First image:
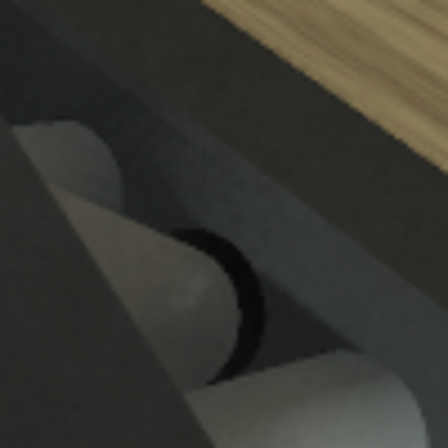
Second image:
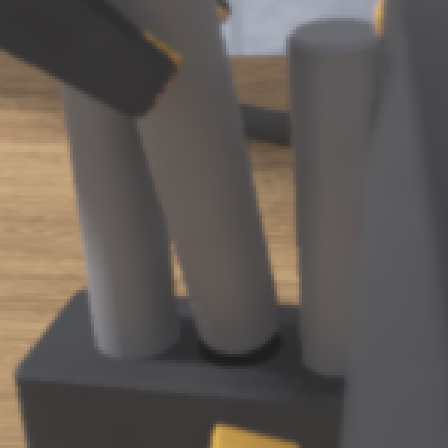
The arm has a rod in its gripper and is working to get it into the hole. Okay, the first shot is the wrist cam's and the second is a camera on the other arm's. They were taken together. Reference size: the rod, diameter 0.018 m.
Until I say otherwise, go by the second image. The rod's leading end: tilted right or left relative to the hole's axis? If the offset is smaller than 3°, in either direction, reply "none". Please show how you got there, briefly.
Leading end at [240, 322]
50 mm back along its center line: [196, 150]
If it were straight, that would be at [223, 97]
The difference has a component of 29.1 px left
At about 5.37 px/mm, that's 29.1 / 5.37 = 5.4 mm
Its back end leans asin(5.4 / 50) = 6° that way, so its leading end points right
Answer: Right

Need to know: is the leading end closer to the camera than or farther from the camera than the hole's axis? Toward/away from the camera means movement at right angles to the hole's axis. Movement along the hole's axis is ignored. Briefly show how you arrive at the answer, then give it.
The second image: leading end at [240, 322], hole at [239, 344]
The first image: leading end at [166, 322], hole at [195, 307]
Let g be the gap along the axis, d the offset away from the second image's camera, and s the offset to the right in the second image
s ≈ 0.5 mm
In the second image it looks 4.5 mm out along the axis: 0.86 g + 0.52 d = 4.5
In the first image it looks 1.0 mm across the axis (down is positive): 0.85 d - 0.52 s = 1.0
Solving: g = 4.3 mm, d = 1.5 mm
Answer: Farther

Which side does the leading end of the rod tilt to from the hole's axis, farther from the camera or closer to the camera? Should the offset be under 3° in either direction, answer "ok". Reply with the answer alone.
Farther
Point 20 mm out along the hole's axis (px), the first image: [85, 332]
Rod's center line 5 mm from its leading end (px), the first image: [148, 315]
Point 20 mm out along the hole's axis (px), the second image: [233, 260]
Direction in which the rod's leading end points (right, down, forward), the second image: [0.13, 0.65, 0.75]
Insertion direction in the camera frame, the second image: [0.05, 0.88, 0.48]
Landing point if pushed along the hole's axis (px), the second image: [241, 340]
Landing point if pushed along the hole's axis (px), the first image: [189, 316]

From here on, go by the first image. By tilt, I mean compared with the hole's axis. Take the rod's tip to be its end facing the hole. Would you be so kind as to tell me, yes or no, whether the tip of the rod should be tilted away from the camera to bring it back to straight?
No

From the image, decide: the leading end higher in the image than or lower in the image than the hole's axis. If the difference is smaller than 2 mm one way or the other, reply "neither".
neither
